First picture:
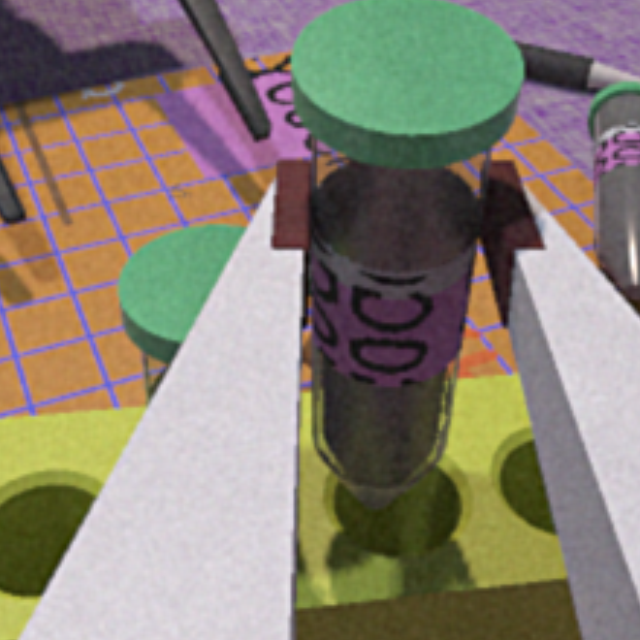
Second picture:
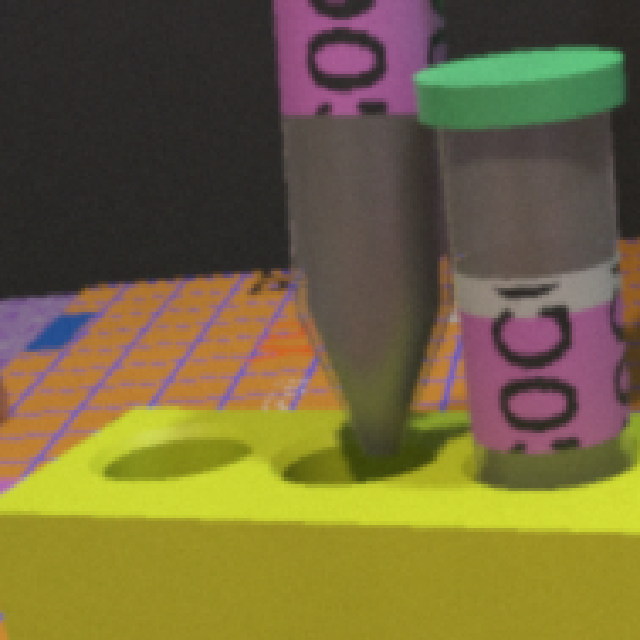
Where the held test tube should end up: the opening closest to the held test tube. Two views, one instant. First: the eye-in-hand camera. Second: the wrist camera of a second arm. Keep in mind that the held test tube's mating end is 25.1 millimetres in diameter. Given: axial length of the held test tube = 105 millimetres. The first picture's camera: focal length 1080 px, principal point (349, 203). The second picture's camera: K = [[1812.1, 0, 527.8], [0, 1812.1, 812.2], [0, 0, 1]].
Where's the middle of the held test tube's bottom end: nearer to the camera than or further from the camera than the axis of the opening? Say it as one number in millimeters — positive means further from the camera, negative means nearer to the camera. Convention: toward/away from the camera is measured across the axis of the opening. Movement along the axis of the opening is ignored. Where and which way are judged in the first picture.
-1

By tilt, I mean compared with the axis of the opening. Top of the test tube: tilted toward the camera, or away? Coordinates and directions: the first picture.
Toward

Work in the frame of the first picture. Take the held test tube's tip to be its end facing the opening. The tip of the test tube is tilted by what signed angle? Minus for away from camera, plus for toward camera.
-8°

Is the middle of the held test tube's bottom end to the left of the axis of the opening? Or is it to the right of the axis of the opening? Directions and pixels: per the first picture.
Left
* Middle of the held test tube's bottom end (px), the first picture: (374, 494)
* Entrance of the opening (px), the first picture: (398, 495)
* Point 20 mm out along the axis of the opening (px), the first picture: (404, 425)
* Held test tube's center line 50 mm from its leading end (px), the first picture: (386, 332)
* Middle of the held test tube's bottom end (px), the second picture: (382, 452)
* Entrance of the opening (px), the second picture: (357, 454)
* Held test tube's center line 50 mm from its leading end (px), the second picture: (365, 126)
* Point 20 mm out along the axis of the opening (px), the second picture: (340, 334)
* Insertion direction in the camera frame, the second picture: [0.09, 0.86, 0.50]
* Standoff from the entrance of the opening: 1 mm
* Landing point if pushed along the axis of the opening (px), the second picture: (382, 455)
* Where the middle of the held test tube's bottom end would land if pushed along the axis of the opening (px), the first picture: (374, 496)

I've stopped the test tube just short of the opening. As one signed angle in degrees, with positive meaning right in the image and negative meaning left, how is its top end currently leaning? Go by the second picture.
5°

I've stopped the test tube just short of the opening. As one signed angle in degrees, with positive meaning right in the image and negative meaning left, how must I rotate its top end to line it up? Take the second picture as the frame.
-5°
